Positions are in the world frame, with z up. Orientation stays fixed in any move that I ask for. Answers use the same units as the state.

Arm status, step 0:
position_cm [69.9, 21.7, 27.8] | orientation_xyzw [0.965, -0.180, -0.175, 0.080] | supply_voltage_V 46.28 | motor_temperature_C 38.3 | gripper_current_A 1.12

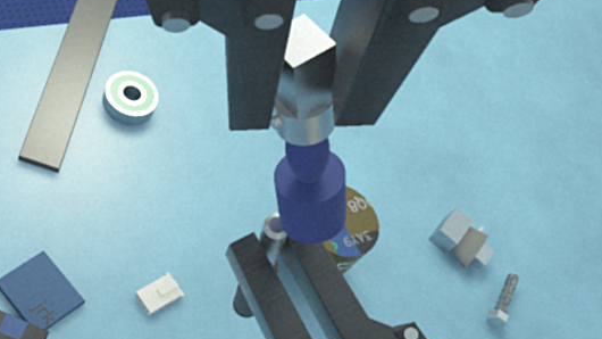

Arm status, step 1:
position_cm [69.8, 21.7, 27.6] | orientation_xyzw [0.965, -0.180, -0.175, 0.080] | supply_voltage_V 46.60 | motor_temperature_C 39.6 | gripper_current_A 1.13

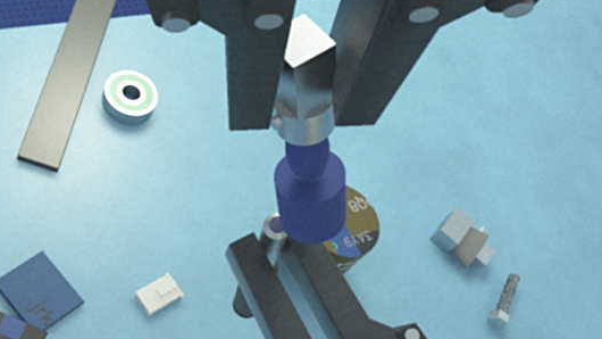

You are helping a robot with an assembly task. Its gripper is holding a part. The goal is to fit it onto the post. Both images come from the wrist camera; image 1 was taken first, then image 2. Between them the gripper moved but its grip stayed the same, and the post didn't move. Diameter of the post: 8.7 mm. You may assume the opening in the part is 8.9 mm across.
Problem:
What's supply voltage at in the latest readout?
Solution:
46.60 V
